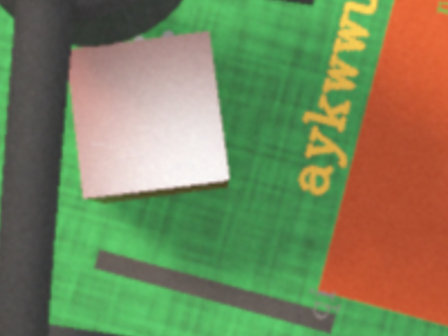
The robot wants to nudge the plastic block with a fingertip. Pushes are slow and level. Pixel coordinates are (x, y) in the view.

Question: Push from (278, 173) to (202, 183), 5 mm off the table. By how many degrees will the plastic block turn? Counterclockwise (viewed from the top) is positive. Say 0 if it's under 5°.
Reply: -25

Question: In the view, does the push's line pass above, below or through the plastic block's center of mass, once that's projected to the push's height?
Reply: Below it

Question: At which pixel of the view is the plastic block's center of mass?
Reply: (152, 123)

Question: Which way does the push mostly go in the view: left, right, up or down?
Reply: left
